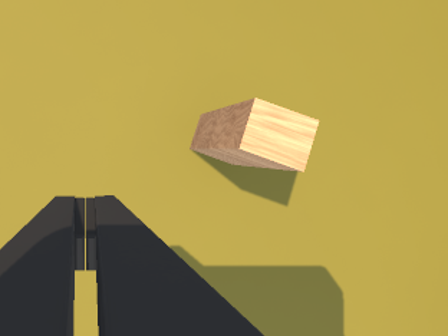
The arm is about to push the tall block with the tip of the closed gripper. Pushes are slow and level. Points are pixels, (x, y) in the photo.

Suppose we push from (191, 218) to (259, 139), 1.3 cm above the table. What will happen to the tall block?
It slides, and turns counterclockwise by about 55° (seen from above).
